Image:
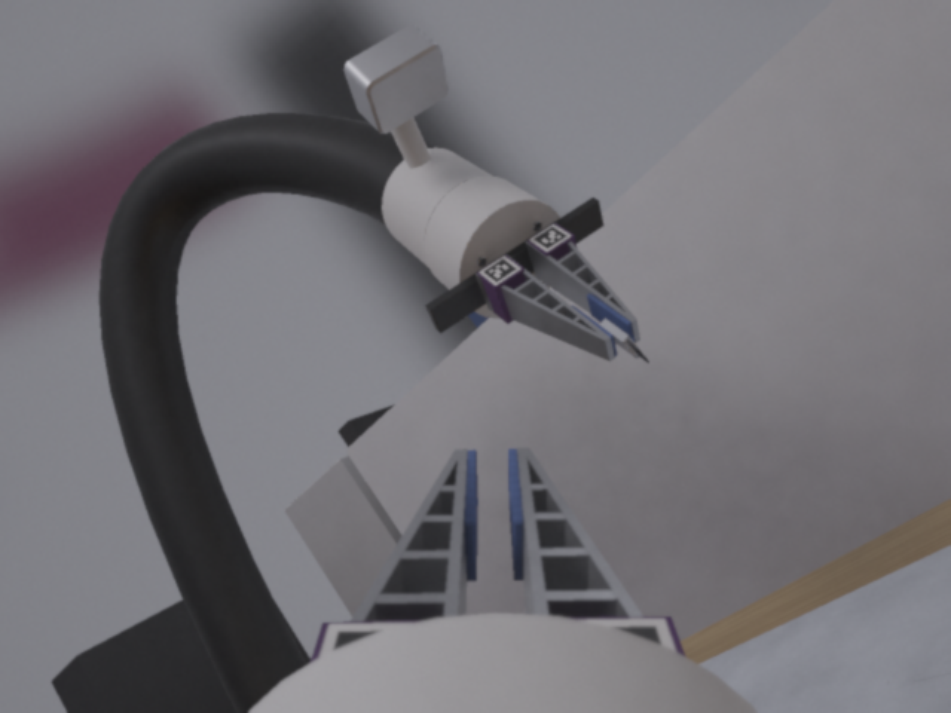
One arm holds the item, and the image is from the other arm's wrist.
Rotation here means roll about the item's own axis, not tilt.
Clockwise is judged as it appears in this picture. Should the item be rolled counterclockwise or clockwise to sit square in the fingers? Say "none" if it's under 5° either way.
Clockwise
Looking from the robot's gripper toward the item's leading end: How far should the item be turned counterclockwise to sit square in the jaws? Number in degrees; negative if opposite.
19
